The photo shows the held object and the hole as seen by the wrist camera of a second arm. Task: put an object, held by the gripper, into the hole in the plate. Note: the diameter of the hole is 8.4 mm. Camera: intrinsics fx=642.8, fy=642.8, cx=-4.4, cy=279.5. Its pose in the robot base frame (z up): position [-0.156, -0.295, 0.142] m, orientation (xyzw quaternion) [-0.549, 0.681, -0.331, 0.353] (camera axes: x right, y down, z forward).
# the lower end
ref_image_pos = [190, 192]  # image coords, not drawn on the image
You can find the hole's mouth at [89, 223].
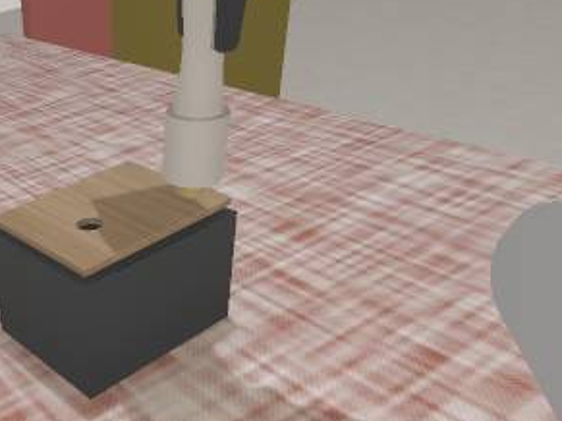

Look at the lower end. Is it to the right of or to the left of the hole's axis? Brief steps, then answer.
Lower end at [190, 192], hole at [89, 223]
Gap along the axis ≈ 13.0 mm
Pushed straight in, it lands at [188, 232]
Its miss has a component of 99.1 px to the right
Scale that way ≈ 3.4 px/mm
Offset = 99.1 / 3.4 = 29.1 mm
So: Right

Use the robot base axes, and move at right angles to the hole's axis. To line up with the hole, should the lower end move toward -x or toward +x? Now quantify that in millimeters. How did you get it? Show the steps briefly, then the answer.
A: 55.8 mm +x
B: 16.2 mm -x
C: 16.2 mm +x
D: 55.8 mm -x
Move to the right ≈ -29.2 mm, along [-0.33, -0.95, 0.00]
Move further from the camera ≈ 6.9 mm, along [0.95, -0.33, 0.00]
x: -29.2 × -0.33 + 6.9 × 0.95 = 16.2 mm
So: C

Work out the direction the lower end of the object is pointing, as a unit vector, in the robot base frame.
[0.00, 0.04, -1.00]

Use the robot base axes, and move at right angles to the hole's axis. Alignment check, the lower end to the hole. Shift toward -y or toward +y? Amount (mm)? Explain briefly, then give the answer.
Move to the right ≈ -29.2 mm, along [-0.33, -0.95, 0.00]
Move further from the camera ≈ 6.9 mm, along [0.95, -0.33, 0.00]
y: -29.2 × -0.95 + 6.9 × -0.33 = 25.5 mm
So: 25.5 mm +y

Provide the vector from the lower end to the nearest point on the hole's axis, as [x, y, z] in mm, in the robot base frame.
[16.0, 25.3, 0.0]

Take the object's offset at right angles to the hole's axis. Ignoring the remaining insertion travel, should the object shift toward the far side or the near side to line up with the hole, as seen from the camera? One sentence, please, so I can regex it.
It should shift toward the far side.

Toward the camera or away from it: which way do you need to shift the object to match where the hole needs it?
Away

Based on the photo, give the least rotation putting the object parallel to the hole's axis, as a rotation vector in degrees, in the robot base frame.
[-2, 0, 0]
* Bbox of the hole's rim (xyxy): [76, 217, 103, 230]
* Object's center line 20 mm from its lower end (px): [196, 123]
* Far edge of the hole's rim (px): [90, 217]
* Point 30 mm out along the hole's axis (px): [85, 130]
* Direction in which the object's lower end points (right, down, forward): [0.08, 0.85, 0.53]
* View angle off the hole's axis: 62°
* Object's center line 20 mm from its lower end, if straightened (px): [194, 123]
